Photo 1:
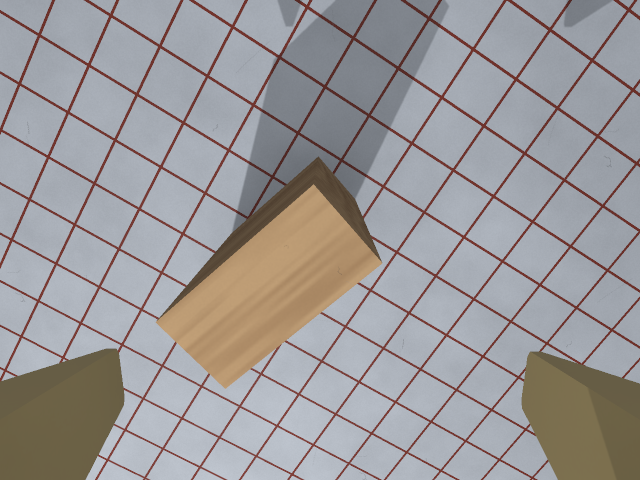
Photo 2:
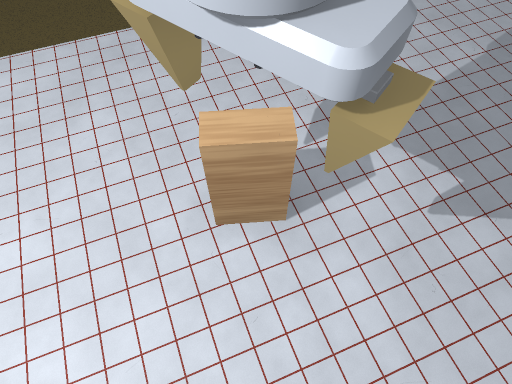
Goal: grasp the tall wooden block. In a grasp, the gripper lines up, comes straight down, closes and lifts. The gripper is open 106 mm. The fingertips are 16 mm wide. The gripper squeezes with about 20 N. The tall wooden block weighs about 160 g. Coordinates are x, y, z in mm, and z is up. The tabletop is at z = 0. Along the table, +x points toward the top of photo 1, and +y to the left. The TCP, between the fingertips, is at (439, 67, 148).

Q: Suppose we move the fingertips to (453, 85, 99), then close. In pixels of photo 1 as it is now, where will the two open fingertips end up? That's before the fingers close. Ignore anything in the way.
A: (127, 269) and (418, 271)

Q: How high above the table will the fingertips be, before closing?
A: 99 mm

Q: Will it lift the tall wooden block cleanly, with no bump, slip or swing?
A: Yes
